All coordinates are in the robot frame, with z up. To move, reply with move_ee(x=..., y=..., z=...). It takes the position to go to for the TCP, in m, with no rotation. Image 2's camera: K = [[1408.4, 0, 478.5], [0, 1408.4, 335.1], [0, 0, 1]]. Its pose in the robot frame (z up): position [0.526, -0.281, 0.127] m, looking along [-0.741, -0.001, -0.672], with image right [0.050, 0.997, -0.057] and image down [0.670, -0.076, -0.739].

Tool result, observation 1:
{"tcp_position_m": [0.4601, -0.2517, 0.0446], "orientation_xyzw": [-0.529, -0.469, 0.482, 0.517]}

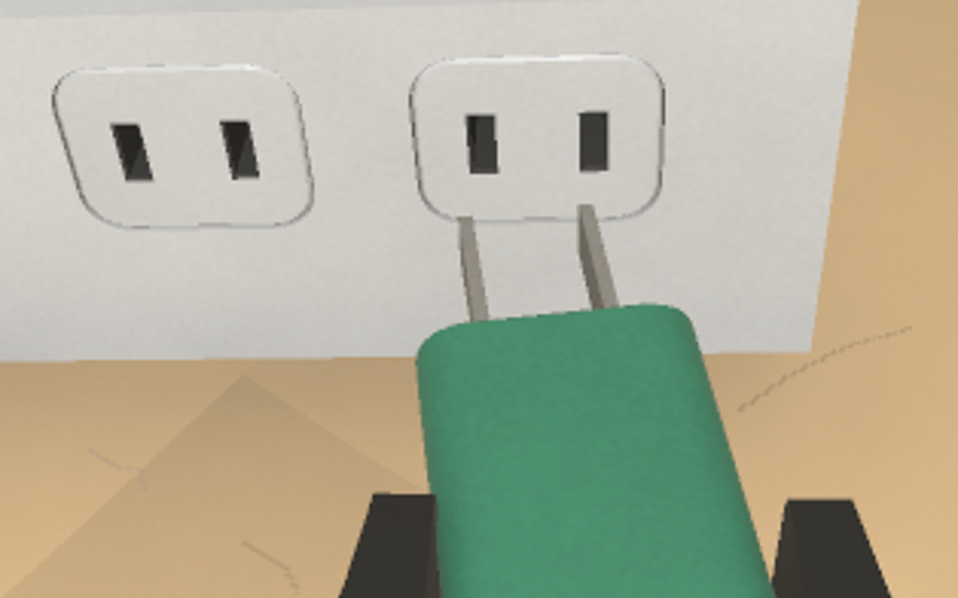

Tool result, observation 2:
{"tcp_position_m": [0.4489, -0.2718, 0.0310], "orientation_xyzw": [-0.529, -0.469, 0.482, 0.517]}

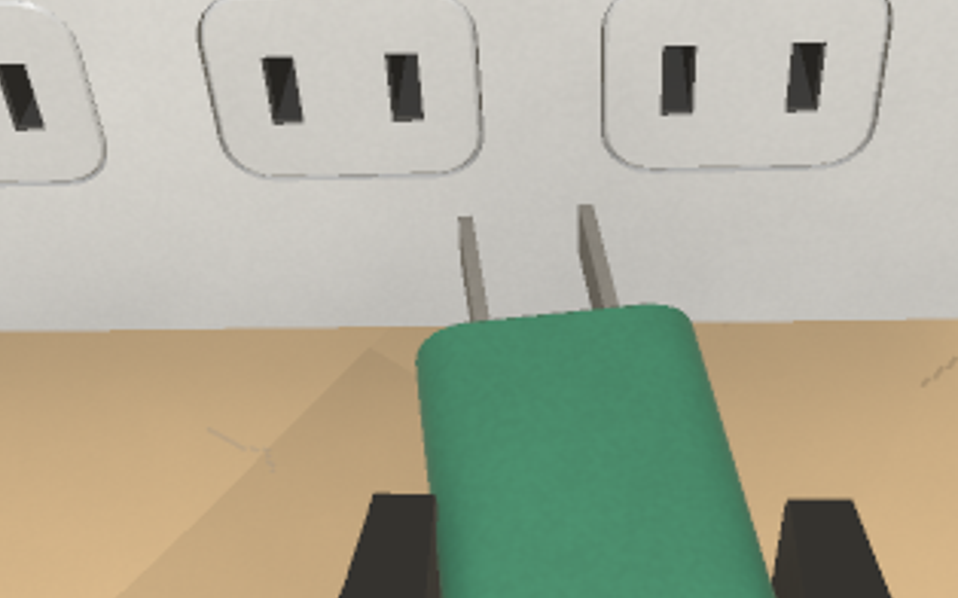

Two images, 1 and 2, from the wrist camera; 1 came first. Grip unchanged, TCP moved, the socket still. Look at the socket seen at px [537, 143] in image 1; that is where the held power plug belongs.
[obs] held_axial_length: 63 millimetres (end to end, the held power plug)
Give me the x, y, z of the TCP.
[0.4489, -0.2718, 0.0310]
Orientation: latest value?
[-0.529, -0.469, 0.482, 0.517]
